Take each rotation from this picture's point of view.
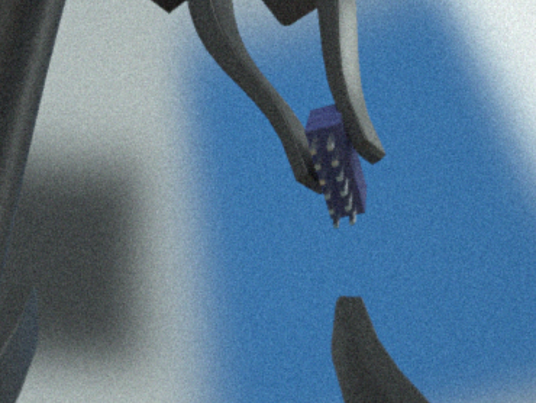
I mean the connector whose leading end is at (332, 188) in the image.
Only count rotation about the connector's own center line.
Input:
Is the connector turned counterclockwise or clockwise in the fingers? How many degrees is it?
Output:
18 deg clockwise
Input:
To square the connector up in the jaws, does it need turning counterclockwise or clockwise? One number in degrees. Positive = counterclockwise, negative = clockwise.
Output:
18
